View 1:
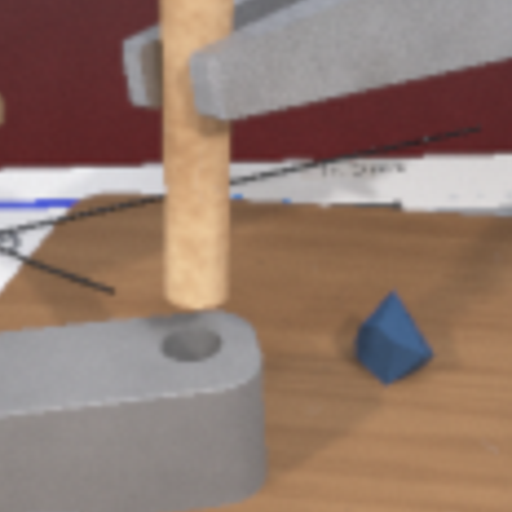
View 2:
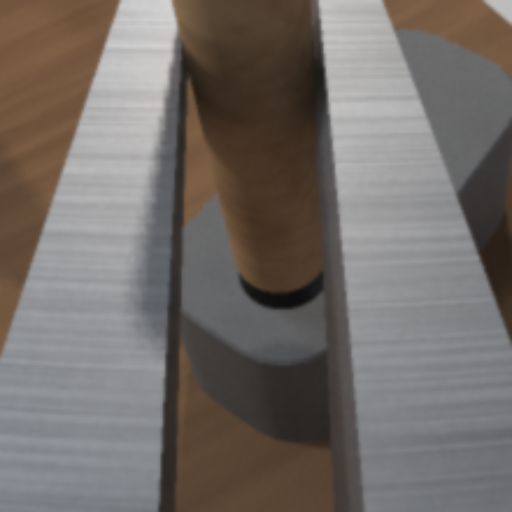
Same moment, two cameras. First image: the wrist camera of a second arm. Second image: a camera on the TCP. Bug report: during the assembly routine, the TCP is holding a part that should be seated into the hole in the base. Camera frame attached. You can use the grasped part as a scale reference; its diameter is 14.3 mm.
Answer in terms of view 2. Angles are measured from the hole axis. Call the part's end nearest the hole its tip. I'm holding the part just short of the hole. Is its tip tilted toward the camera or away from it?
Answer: Away from the camera.
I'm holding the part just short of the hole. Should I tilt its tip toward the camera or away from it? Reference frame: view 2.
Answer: Toward the camera.
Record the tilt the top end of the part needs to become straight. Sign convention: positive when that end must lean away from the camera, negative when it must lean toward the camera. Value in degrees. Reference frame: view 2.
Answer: 7°
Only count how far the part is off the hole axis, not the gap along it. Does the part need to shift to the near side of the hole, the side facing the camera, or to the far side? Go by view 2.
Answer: far
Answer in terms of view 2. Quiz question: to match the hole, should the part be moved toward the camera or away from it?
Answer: Away from it
